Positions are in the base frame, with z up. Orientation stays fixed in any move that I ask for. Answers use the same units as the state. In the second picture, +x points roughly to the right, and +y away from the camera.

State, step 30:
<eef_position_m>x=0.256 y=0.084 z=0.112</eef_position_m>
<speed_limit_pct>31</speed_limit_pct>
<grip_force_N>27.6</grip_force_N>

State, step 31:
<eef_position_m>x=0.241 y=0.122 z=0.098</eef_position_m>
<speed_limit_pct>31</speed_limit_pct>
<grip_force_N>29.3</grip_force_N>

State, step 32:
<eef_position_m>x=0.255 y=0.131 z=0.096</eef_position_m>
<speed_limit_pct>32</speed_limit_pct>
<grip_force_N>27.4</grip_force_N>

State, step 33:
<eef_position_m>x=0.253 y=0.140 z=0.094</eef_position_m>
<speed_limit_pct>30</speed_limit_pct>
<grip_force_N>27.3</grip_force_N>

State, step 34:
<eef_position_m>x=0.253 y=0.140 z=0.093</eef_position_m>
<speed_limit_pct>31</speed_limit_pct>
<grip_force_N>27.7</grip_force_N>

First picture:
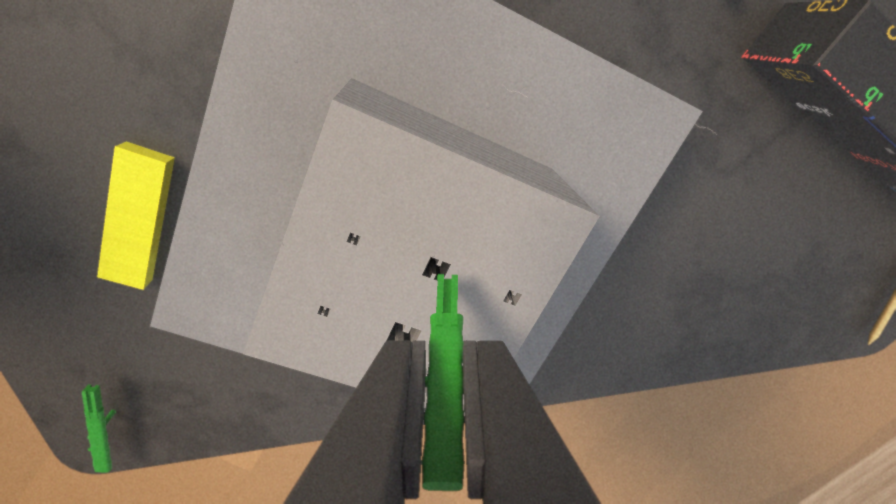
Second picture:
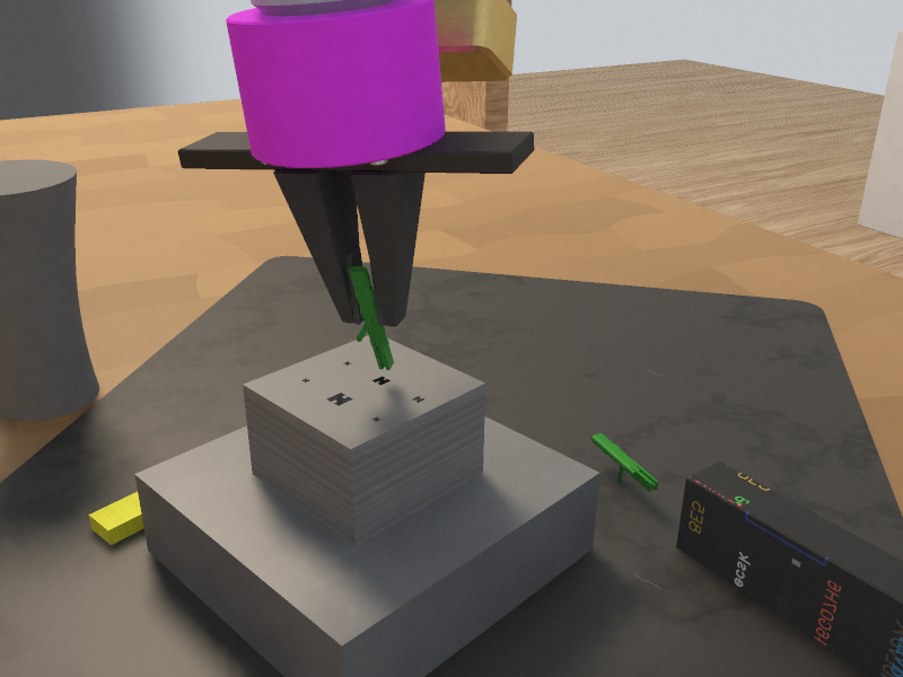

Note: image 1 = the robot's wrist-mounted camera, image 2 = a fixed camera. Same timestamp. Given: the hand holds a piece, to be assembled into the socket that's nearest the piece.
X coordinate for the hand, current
0.253 m
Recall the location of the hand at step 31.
x=0.241 y=0.122 z=0.098
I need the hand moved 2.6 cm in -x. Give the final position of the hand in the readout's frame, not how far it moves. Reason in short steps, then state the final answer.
Now at x=0.253 y=0.140 z=0.093
Move by x=-0.026 y=0.000 z=0.000
x: 0.253 - 0.026 = 0.227
y: 0.140 + 0.000 = 0.140
z: 0.093 + 0.000 = 0.093
Answer: x=0.227 y=0.140 z=0.093
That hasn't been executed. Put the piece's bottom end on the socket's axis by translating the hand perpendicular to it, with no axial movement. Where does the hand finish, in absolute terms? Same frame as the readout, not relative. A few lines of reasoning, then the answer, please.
Now at x=0.253 y=0.140 z=0.093
Move by x=-0.002 y=0.000 z=0.000
x: 0.253 - 0.002 = 0.251
y: 0.140 + 0.000 = 0.140
z: 0.093 + 0.000 = 0.093
Answer: x=0.251 y=0.140 z=0.093
